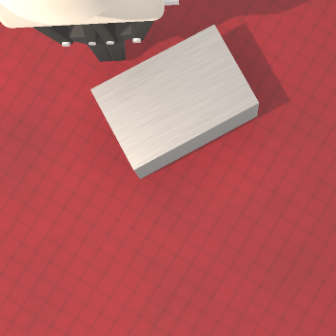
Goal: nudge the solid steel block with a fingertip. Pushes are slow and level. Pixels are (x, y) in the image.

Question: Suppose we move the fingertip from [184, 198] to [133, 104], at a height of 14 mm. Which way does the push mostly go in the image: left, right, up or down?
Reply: up

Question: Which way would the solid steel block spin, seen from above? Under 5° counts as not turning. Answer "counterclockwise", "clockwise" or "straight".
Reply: clockwise
